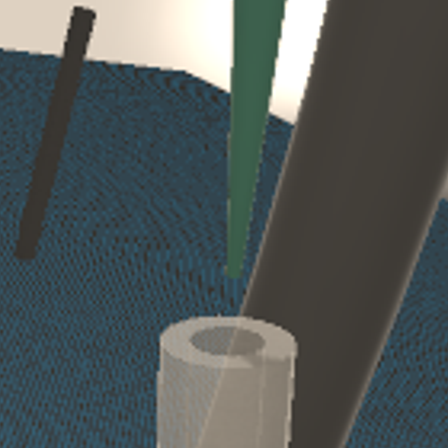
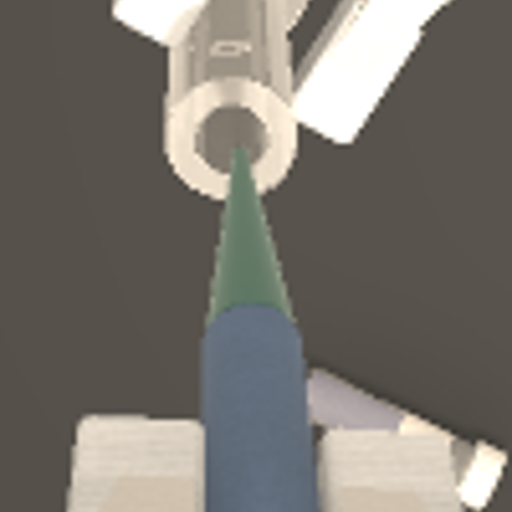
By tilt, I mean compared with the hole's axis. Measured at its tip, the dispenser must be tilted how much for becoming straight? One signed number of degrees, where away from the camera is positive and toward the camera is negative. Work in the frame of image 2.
-5°

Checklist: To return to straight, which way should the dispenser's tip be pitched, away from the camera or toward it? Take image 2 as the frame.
The tip should be pitched 5° toward the camera.

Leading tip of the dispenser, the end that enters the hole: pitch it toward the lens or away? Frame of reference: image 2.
Toward the lens

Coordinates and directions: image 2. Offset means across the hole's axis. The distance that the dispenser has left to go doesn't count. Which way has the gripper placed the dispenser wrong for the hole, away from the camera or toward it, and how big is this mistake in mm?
Toward the camera, 1.9 mm.

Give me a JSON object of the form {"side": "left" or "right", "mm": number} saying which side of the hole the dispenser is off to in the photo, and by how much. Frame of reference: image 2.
{"side": "right", "mm": 1.0}

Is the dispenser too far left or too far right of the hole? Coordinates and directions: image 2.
right
